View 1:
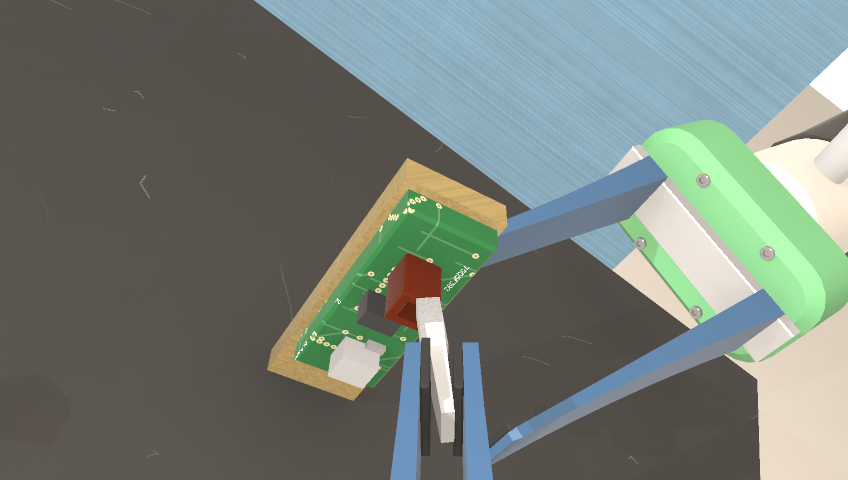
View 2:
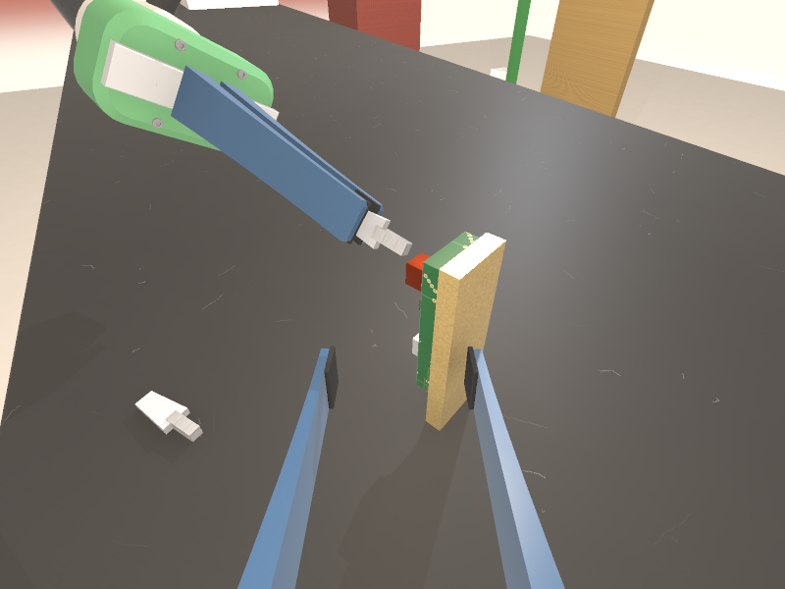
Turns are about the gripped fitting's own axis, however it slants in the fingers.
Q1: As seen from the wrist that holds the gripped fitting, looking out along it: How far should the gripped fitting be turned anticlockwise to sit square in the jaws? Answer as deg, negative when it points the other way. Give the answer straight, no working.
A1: 0
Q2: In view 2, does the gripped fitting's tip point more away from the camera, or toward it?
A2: toward
